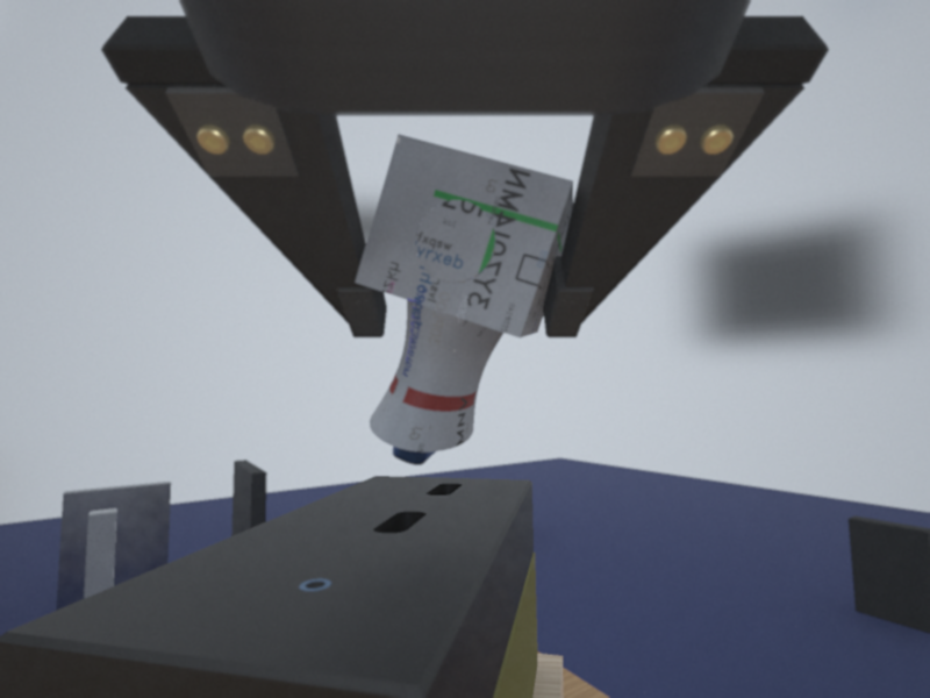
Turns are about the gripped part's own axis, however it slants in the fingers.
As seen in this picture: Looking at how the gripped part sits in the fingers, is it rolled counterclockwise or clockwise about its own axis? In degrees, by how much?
Clockwise, 13°

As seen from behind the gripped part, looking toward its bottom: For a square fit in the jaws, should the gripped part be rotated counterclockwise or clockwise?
Counterclockwise

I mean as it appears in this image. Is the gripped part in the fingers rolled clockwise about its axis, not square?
Yes
